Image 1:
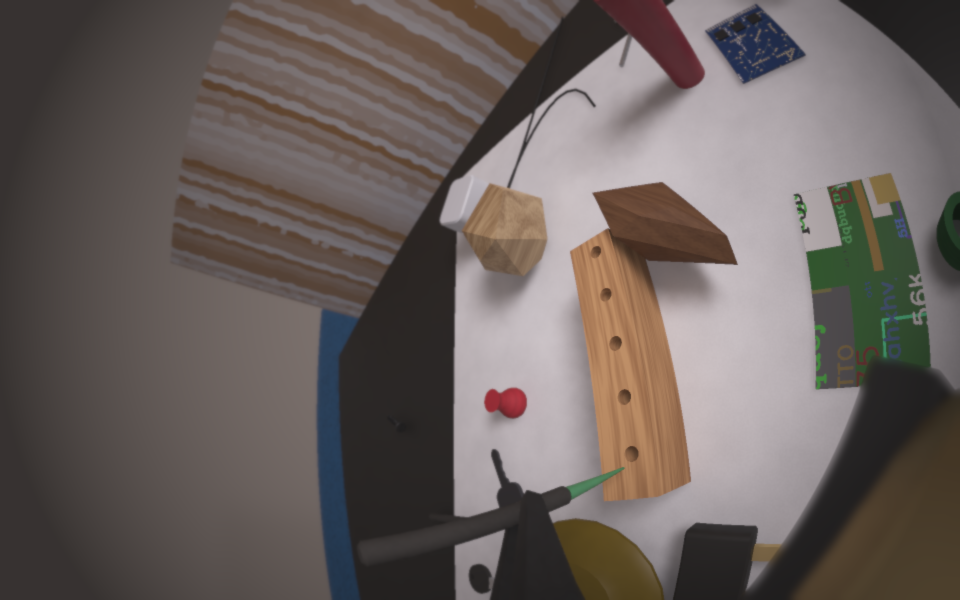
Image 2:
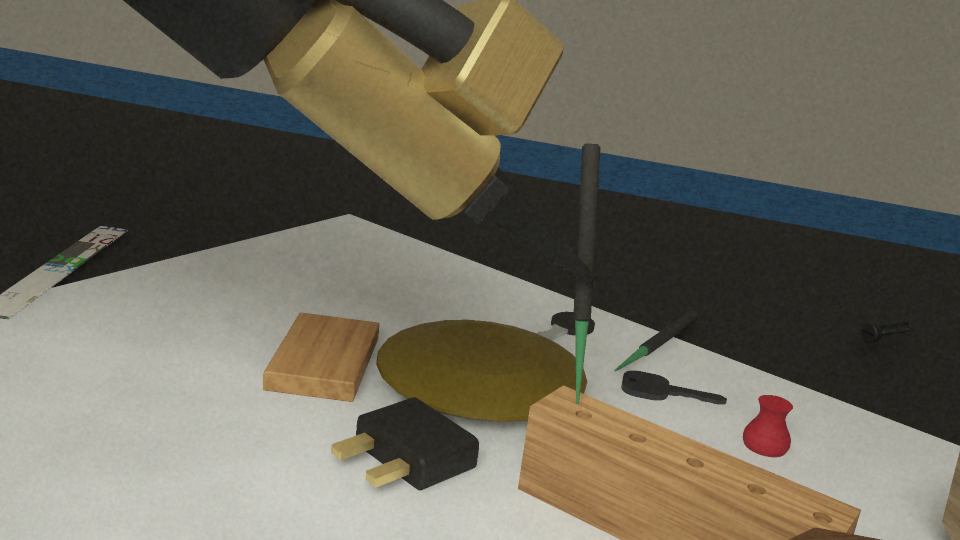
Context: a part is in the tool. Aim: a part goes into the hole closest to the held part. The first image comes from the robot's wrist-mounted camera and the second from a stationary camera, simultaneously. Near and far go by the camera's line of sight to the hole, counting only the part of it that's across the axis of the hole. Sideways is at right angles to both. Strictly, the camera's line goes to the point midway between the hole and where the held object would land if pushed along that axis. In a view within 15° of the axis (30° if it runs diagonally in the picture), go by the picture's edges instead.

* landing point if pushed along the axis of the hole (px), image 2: (576, 406)
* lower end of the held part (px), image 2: (577, 403)
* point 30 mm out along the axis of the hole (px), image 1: (586, 460)
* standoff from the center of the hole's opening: 1.3 mm
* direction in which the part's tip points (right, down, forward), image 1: [0.83, 0.06, 0.55]
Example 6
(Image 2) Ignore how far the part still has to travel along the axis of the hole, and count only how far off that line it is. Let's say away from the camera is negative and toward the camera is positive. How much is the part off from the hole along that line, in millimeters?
-5.2 mm
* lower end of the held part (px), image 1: (623, 468)
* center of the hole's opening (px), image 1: (631, 453)
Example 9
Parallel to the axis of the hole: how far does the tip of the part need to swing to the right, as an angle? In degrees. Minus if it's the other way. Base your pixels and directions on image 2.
-6.2
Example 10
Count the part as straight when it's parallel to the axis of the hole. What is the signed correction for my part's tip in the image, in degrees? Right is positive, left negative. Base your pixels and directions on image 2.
-6.2°
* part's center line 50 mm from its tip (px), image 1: (524, 510)
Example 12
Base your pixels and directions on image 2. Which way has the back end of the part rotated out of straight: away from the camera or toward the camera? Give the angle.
Away from the camera, 10.0°
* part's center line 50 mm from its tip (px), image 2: (584, 274)
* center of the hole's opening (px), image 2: (583, 414)
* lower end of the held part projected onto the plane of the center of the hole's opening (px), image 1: (625, 467)
